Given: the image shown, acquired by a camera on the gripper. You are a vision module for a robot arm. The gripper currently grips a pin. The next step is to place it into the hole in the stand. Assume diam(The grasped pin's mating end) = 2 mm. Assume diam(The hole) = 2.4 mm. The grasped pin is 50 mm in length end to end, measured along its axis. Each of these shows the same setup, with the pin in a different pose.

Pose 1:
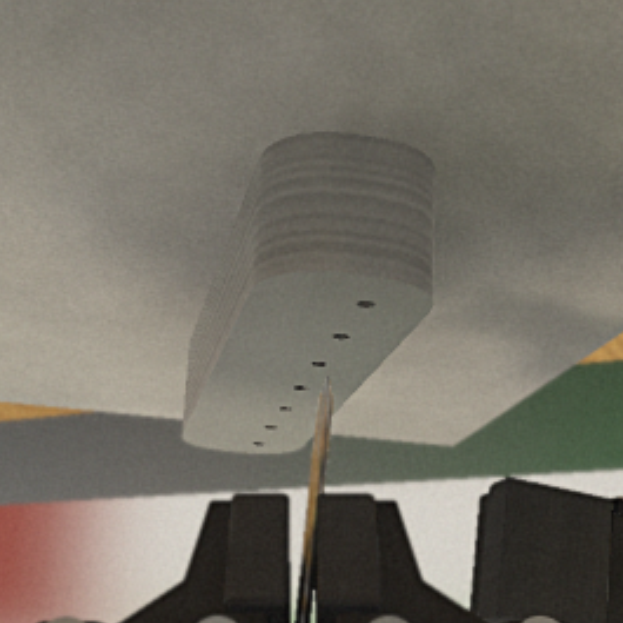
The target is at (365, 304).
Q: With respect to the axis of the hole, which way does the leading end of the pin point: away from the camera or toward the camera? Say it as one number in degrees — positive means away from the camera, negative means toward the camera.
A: -1
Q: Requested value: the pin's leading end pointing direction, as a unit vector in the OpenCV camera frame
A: [0.10, -0.96, 0.27]

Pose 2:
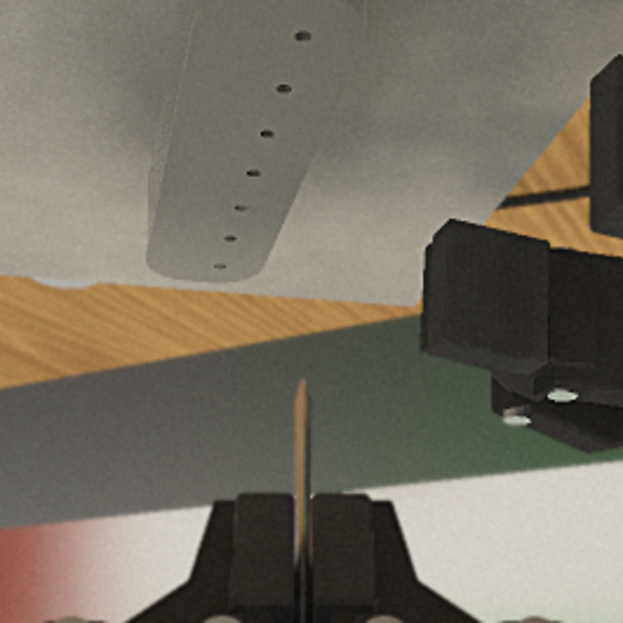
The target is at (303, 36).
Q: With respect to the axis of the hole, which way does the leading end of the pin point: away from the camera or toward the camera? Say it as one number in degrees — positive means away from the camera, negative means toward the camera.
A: 0
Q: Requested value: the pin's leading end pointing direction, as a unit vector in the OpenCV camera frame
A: [0.00, -0.95, 0.30]

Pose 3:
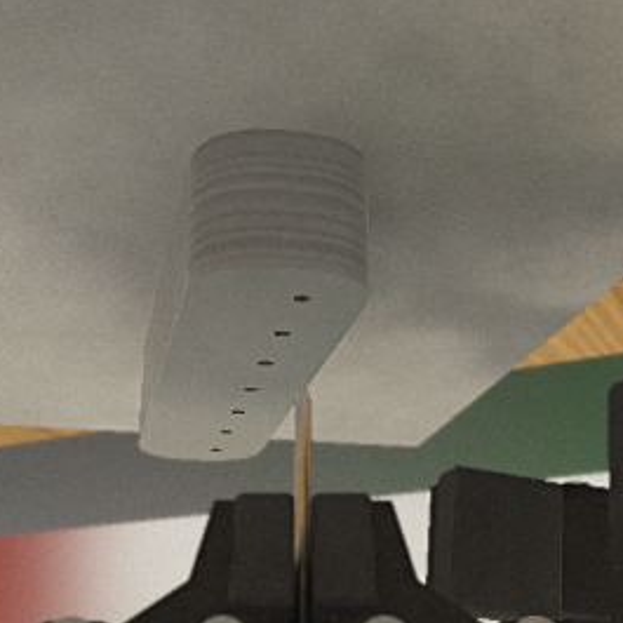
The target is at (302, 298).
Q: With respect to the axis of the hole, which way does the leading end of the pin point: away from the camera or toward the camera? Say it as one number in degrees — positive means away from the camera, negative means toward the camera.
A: 0
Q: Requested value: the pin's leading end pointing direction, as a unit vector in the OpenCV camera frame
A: [0.00, -0.95, 0.30]
